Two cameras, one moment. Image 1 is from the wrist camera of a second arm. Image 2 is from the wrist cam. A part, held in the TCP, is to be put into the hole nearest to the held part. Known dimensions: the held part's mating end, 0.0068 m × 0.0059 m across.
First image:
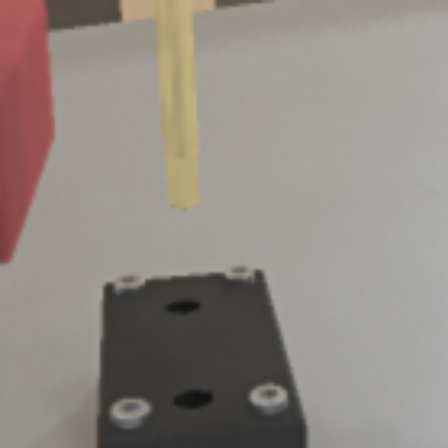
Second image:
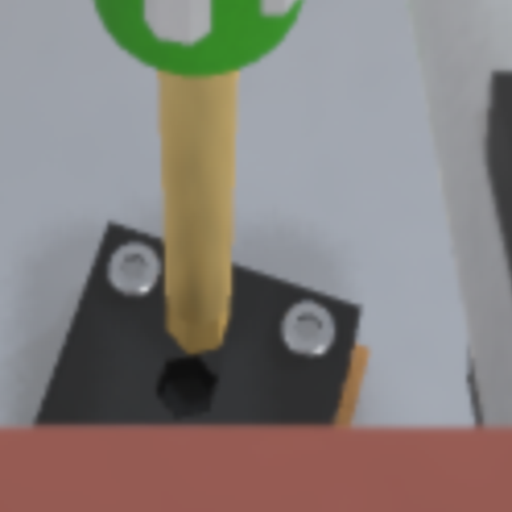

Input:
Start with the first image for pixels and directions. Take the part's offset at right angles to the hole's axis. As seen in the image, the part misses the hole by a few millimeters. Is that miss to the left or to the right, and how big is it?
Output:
To the right, 1.3 mm
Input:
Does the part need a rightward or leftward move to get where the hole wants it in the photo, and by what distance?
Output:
Leftward, 1.3 mm
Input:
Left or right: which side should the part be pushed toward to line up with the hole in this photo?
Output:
left
